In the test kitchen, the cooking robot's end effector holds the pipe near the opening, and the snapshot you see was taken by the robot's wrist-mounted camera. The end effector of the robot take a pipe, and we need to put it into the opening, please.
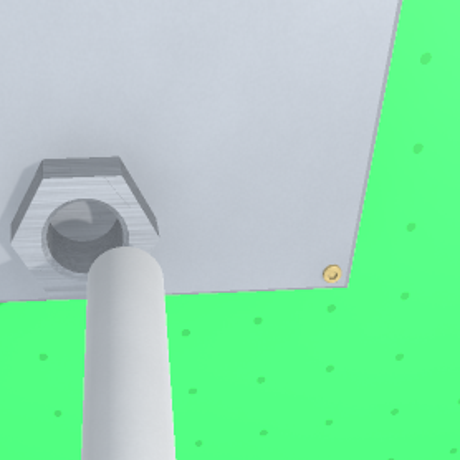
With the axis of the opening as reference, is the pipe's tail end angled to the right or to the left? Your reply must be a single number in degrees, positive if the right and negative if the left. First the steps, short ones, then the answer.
Tip at (125, 282)
50 mm back along its center line: (127, 414)
If it were straight, that would be at (142, 415)
The difference has a component of 14.5 px to the left
At about 4.97 px/mm, that's 14.5 / 4.97 = 2.9 mm
Its tail end leans asin(2.9 / 50) = 3° that way, so its tip points to the right
Final answer: -3

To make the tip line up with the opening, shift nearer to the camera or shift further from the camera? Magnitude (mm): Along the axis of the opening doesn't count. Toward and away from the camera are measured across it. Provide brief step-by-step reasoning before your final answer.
Tip at (125, 282), opening at (85, 241)
Gap along the axis ≈ 8.1 mm
Pushed straight in, it lands at (123, 264)
Its miss has a component of 26.9 px further from the camera
Scale that way ≈ 3.87 px/mm
Offset = 26.9 / 3.87 = 7.0 mm
Final answer: nearer, 7.0 mm

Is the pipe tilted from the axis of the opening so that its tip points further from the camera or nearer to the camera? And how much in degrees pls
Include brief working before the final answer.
If it were straight, the pipe would be seen about 31° from end-on
It's seen about 30° from end-on
Its tail end leans 31 - 30 = 1° nearer to the camera, so its tip points further from the camera
Final answer: further, 1 degree
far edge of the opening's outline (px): (89, 276)
